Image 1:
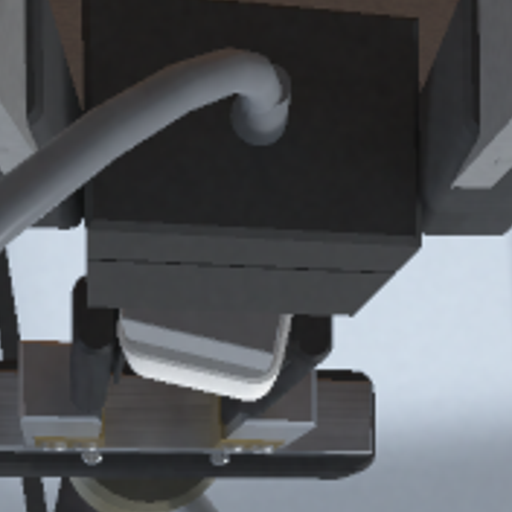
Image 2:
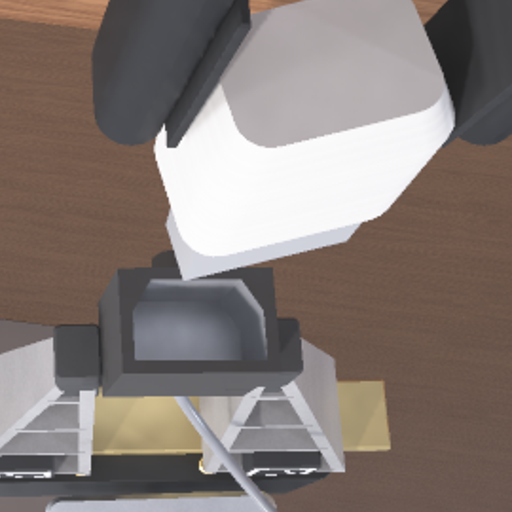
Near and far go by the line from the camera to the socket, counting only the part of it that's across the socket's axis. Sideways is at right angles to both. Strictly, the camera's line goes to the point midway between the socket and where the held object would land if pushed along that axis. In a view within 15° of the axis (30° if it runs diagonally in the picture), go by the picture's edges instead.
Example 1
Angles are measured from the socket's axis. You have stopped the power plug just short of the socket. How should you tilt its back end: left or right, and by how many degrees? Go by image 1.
Left, 4°
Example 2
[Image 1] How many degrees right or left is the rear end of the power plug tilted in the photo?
4° right.
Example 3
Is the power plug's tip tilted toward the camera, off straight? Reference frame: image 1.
Yes.
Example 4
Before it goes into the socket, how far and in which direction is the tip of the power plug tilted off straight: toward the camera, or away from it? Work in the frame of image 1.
4° toward the camera
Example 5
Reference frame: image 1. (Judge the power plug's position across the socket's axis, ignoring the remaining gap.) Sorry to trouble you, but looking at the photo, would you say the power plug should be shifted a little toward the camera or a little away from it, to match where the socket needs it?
toward
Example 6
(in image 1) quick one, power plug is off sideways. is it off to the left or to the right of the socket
to the right
